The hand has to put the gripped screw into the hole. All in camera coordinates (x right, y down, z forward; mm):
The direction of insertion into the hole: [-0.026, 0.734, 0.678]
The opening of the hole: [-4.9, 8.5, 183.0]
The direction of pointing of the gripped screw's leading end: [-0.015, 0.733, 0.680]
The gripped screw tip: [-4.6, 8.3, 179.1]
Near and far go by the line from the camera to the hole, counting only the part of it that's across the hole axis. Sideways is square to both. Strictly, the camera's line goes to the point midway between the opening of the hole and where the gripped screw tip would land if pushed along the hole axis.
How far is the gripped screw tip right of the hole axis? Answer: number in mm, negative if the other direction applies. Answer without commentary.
0.2
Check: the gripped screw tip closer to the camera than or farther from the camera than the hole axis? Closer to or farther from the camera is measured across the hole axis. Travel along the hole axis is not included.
closer
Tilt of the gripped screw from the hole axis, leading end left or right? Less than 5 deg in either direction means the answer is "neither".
neither
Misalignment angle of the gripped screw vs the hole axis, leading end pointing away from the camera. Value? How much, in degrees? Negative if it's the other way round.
0
